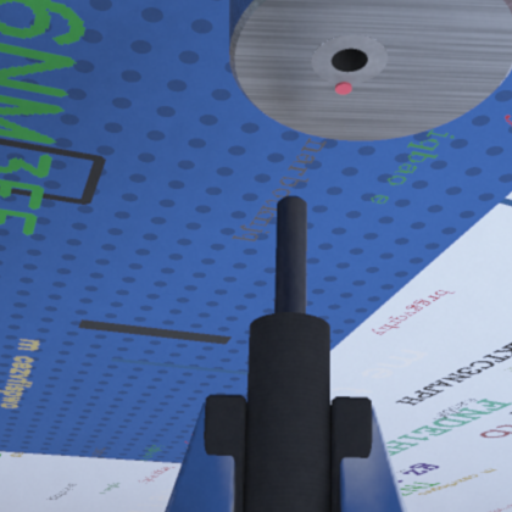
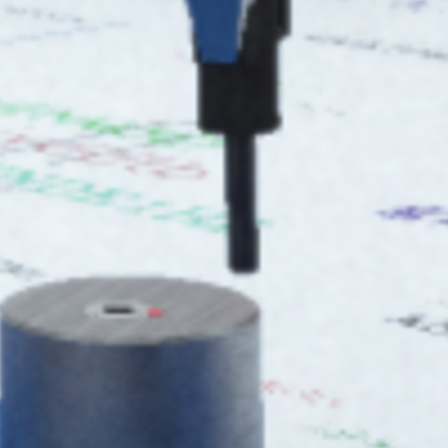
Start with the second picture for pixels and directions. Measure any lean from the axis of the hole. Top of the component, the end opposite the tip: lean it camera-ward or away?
Away

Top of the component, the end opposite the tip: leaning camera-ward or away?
Camera-ward

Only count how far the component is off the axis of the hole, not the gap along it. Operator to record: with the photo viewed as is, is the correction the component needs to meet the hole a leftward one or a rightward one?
Leftward

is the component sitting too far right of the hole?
yes

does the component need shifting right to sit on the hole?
no

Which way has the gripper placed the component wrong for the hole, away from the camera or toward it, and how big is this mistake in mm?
Toward the camera, 12 mm.

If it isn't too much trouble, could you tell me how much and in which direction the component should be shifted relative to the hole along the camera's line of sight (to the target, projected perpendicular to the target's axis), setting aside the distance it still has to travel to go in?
12 mm away from the camera

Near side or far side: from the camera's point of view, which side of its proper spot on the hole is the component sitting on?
Near side
